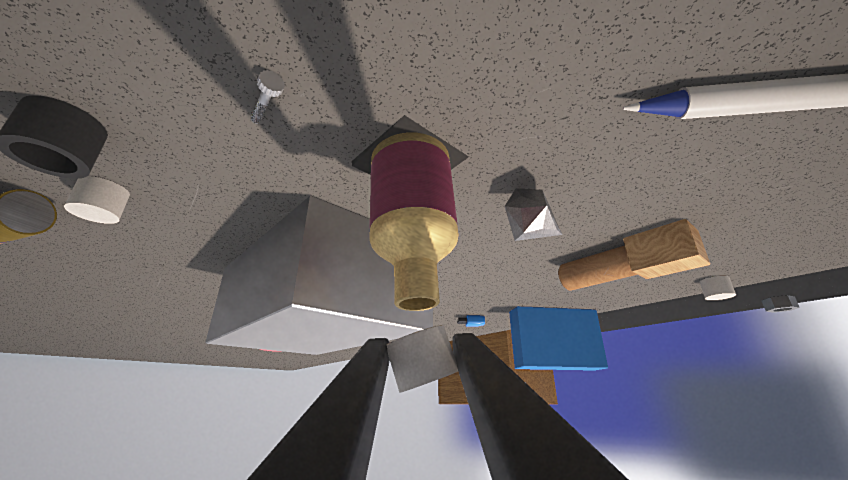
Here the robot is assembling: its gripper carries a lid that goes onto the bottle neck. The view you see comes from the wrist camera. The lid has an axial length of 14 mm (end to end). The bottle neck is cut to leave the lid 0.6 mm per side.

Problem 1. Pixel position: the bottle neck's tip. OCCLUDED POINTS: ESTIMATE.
[417, 304]

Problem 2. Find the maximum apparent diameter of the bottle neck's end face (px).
45

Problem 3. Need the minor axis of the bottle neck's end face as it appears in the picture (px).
15

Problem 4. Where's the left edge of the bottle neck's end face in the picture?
[394, 305]

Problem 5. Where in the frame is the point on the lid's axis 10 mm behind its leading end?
[425, 369]

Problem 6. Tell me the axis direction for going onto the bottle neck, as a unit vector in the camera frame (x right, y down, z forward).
[-0.06, -0.87, 0.48]

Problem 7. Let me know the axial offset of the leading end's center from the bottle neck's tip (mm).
9.8

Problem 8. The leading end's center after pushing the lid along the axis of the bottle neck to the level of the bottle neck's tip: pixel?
[413, 304]

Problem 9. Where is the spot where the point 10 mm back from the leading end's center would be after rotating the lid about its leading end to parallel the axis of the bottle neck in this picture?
[416, 370]

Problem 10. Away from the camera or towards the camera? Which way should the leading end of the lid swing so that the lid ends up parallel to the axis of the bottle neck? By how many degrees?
8° away

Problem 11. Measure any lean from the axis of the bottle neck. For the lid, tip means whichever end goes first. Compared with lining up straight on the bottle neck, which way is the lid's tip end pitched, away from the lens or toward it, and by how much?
Toward the lens, 8°

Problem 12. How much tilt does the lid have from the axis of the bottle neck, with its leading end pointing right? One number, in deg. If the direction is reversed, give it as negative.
-16

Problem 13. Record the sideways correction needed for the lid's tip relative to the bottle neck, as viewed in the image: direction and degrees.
Right, 16°

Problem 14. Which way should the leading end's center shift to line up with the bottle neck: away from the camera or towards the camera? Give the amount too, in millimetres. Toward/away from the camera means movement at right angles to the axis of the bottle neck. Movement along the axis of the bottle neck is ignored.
0.1 mm away

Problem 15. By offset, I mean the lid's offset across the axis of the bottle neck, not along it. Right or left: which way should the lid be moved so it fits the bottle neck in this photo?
right

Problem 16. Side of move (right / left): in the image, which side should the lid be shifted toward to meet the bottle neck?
Right
